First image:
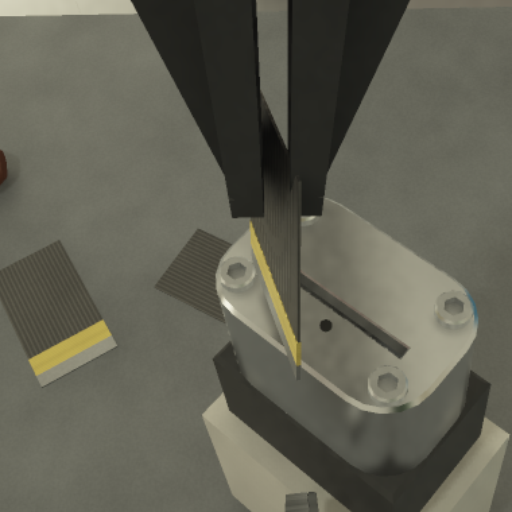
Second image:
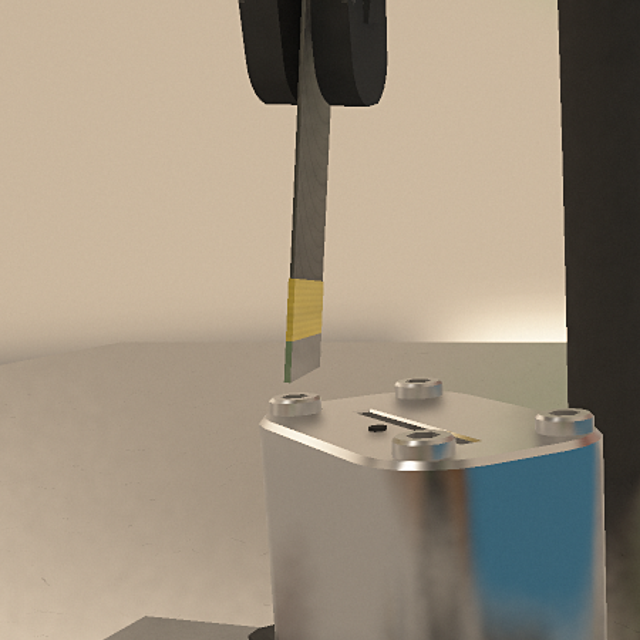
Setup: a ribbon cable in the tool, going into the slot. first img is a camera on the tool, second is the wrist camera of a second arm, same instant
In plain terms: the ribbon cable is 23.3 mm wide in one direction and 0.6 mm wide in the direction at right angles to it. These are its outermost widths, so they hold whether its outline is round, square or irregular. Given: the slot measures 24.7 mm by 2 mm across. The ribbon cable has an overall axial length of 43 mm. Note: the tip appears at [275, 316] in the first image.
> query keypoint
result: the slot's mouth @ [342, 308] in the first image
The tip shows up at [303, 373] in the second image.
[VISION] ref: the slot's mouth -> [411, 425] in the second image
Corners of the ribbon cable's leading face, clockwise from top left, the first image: [252, 261], [256, 260], [299, 377], [295, 378]
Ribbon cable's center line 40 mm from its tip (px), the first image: [269, 130]
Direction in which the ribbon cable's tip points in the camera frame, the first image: [0.01, 0.66, 0.75]
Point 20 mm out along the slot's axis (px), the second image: [401, 240]
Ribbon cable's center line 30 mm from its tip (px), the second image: [316, 87]
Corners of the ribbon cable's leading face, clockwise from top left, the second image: [284, 382], [314, 366], [319, 367], [291, 382]
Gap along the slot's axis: 6 mm
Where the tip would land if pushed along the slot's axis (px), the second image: [307, 431]
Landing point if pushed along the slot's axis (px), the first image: [278, 335]
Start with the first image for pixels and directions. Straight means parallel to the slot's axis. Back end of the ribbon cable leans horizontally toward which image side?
Right
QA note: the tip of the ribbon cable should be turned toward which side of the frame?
Right
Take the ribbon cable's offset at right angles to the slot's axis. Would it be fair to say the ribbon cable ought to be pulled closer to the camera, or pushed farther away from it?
pushed
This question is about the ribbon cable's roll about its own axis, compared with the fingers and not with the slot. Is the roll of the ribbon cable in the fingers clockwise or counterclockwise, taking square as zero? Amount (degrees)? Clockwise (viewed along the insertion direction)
Counterclockwise, 16.2°
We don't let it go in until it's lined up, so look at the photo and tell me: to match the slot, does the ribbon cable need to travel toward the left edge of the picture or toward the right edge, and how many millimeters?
Toward the right edge, 11 mm
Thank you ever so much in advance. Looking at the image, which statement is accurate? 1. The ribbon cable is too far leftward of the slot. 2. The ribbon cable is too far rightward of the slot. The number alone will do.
1
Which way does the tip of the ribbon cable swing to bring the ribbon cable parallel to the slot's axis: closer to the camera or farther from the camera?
Farther
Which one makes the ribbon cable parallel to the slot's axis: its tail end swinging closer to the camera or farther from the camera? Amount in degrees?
Closer, 5.1°
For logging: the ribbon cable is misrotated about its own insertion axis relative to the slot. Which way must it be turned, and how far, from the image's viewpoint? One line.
counterclockwise 30.6 degrees
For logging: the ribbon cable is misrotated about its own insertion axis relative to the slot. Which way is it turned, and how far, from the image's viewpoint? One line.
clockwise 30.6 degrees
